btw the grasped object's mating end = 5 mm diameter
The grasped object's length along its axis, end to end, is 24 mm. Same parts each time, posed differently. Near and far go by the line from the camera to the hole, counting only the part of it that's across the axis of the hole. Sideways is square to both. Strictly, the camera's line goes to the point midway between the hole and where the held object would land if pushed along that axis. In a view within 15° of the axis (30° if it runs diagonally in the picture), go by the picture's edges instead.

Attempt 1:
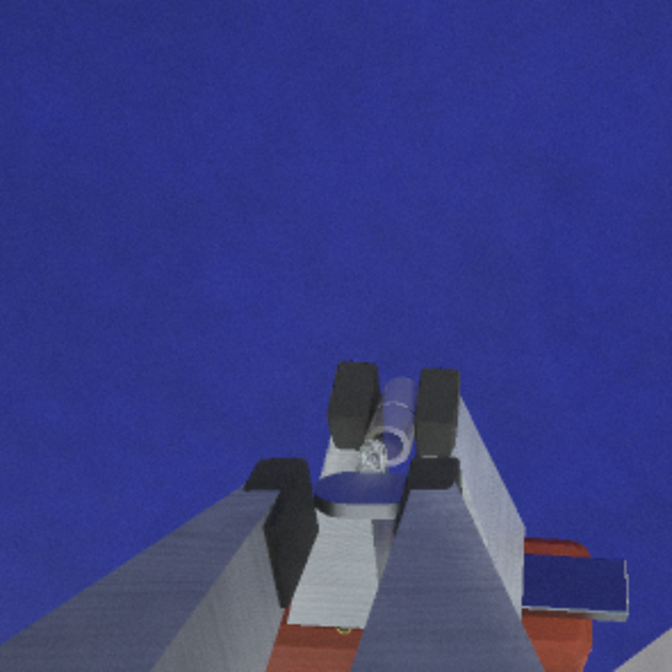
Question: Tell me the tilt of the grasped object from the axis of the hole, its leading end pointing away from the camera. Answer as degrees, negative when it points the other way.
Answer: 6.6

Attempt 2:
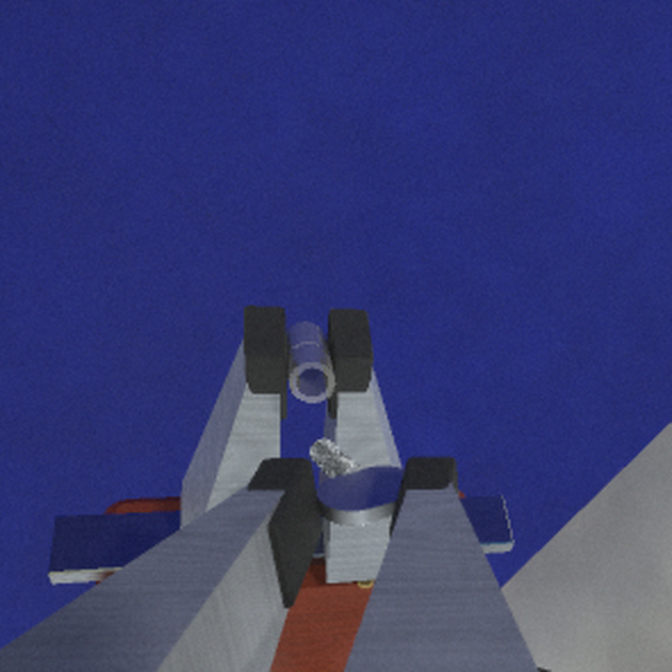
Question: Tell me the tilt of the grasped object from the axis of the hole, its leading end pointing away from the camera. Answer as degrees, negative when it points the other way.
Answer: -1.7
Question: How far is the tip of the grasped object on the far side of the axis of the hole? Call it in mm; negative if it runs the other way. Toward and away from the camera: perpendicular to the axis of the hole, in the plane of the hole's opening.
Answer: 5.9

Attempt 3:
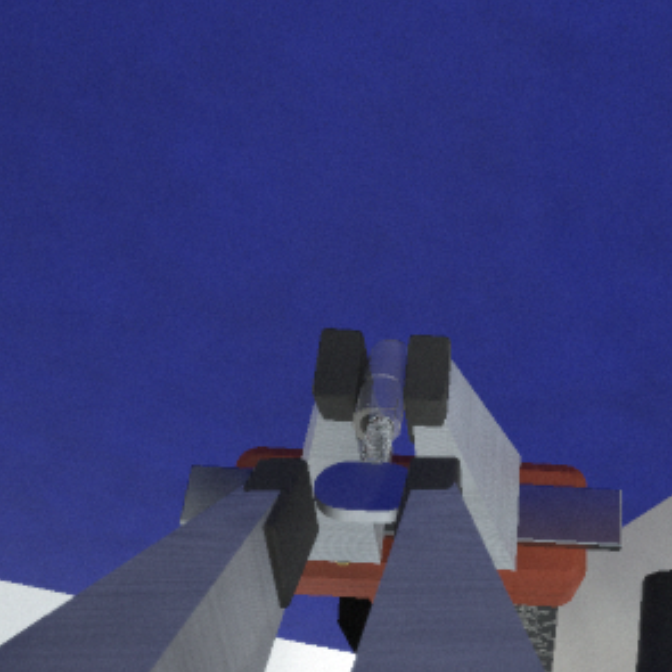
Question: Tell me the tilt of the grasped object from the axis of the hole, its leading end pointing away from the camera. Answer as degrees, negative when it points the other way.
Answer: 0.7
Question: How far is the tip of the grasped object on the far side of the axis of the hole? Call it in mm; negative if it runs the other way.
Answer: -0.7
